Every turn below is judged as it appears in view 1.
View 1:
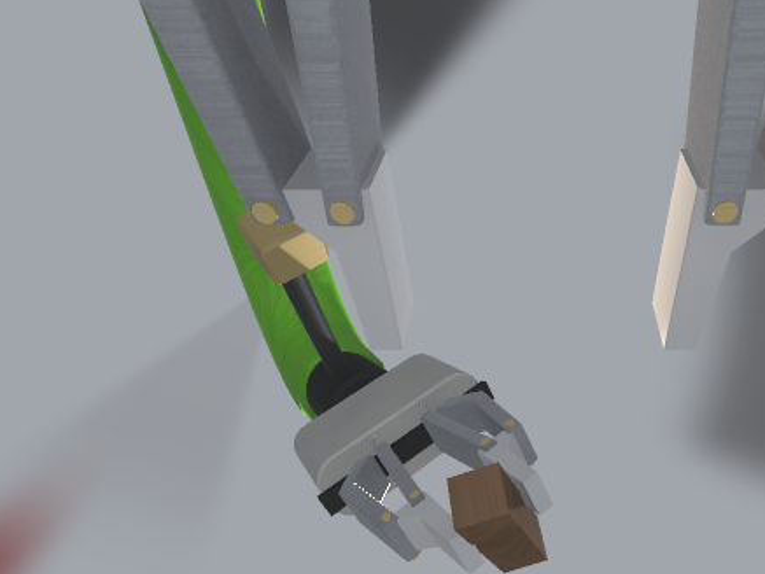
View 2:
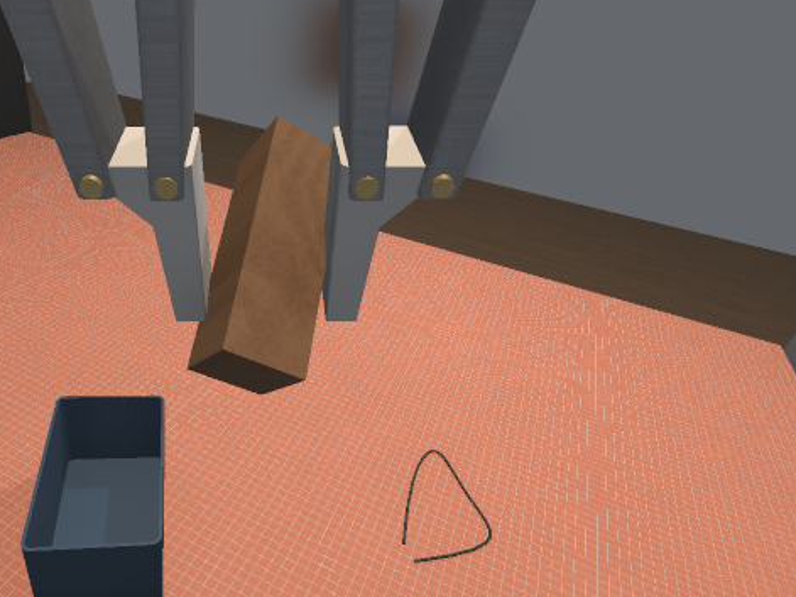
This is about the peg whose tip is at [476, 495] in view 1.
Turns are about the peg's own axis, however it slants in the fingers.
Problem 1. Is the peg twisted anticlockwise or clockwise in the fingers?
clockwise
